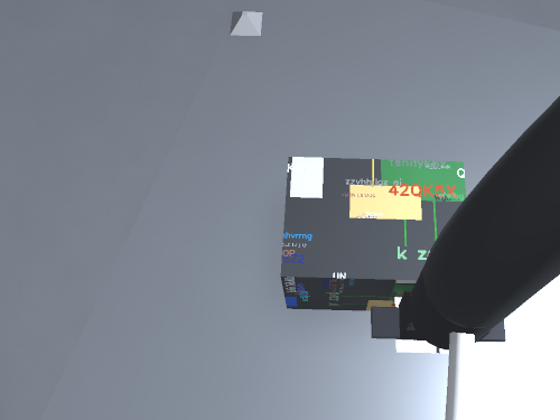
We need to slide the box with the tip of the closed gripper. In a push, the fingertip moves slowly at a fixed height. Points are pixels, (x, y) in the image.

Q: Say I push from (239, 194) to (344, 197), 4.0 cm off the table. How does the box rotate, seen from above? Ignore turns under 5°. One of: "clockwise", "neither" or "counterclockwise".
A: clockwise
